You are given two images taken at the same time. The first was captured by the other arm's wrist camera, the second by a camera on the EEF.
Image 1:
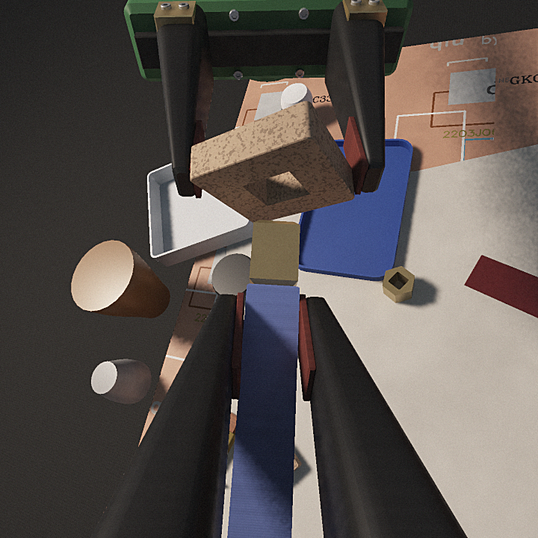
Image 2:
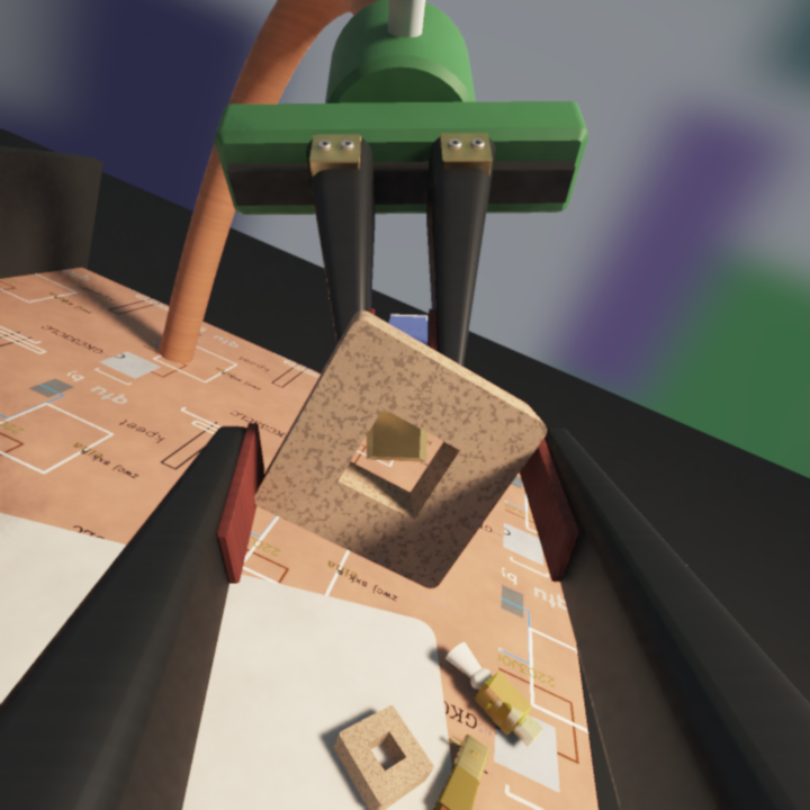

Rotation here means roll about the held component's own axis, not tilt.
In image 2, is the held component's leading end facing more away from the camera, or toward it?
Away
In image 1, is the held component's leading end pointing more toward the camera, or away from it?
Toward
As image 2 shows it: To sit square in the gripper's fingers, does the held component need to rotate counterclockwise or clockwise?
Counterclockwise
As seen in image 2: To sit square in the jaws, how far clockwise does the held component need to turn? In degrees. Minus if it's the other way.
-29
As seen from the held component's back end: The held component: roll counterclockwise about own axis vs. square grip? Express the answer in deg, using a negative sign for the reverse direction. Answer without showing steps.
-29
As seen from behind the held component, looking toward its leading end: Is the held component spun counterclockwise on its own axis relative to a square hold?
No
